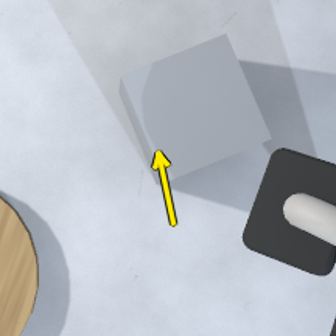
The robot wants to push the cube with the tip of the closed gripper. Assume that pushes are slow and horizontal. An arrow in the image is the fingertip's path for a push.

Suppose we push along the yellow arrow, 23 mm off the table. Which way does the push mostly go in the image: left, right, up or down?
up

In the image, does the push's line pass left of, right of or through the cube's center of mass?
Left of it

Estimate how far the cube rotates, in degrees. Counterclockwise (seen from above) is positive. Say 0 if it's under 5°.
-31
